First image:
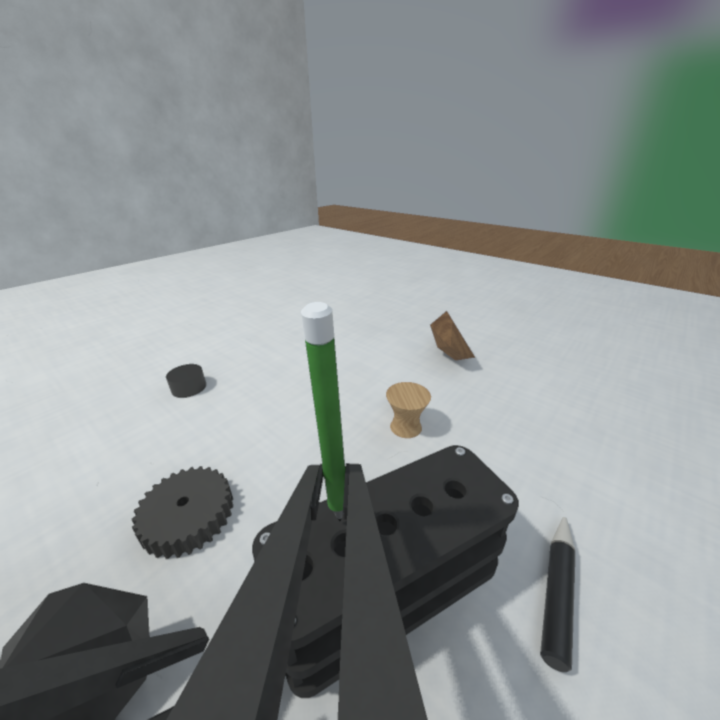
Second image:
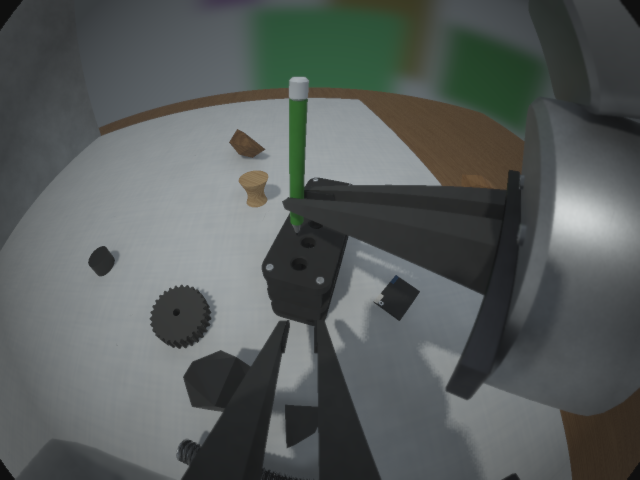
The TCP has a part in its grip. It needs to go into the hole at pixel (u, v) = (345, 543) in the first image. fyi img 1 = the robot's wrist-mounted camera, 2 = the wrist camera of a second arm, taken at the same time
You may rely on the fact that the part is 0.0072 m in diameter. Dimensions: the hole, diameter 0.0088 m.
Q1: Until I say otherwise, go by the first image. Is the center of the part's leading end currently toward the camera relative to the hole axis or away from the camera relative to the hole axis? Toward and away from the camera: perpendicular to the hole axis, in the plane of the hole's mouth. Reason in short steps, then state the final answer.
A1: The first image: leading end at [339, 520], hole at [345, 543]
The second image: leading end at [297, 235], hole at [308, 241]
Let g be the gap along the axis, d the offset away from the first image's camera, and s the offset to the right in the first image
s ≈ -1.4 mm
In the first image it looks 7.5 mm out along the axis: 0.5 g + 0.86 d + 0.01 s = 7.5
In the second image it looks -6.8 mm across the axis (right is positive): -0.79 d + 0.61 s = -6.8
Solving: g = 2.1 mm, d = 7.5 mm
Final answer: away
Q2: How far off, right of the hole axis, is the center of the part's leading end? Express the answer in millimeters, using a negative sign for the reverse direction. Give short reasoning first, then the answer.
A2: Leading end at [339, 520], hole at [345, 543]
Gap along the axis ≈ 1.9 mm
Pushed straight in, it lands at [340, 523]
Its miss has a component of 3.8 px left
Scale that way ≈ 2.75 px/mm
Offset = 3.8 / 2.75 = 1.4 mm
Final answer: -1.4
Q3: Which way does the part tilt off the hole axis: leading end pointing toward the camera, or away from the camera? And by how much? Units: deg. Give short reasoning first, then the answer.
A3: Leading end at [339, 520]
50 mm back along its center line: [329, 424]
If it were straight, that would be at [333, 418]
The difference has a component of 5.9 px toward the camera
At about 2.32 px/mm, that's 5.9 / 2.32 = 2.5 mm
Its top leans asin(2.5 / 50) = 3° that way, so its leading end points away from the camera
Final answer: away, 3°
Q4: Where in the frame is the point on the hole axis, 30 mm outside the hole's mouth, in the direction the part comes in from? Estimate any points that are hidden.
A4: [342, 487]
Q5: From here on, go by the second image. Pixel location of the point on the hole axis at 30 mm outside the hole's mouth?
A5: [308, 200]
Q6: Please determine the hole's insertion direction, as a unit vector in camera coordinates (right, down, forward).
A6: [-0.04, 0.67, 0.74]
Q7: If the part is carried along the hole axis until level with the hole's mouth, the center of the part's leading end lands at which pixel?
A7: [297, 237]
